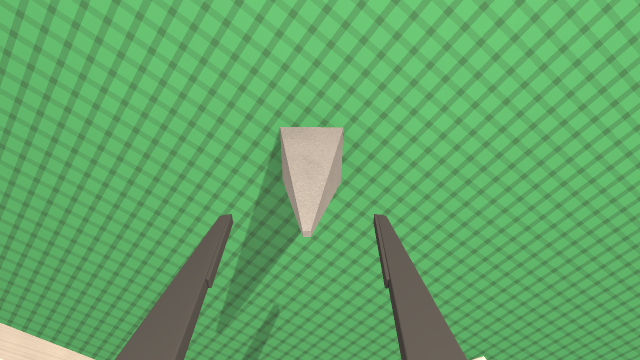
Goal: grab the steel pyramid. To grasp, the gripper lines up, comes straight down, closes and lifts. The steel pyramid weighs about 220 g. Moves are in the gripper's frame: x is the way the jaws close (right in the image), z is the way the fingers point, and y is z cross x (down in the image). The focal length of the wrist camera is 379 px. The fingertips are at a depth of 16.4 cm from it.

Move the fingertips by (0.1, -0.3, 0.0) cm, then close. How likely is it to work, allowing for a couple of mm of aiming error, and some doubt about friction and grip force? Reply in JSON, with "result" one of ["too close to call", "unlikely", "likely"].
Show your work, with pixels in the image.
Open fingertips: (233, 211) and (375, 211)
Their height above the table: 5.6 cm
Way in: clear.
The fingers overlap it by 1.2 cm from their tips.
Width at the pads: 0.7 cm
Once gripped, the pads press on it about 15° from head-on.
Weight: about 220 g
Center of mass: (310, 172), 0.2 cm horizontally from the middle of where it's gripped
The pads can hold that.
Answer: {"result": "likely"}
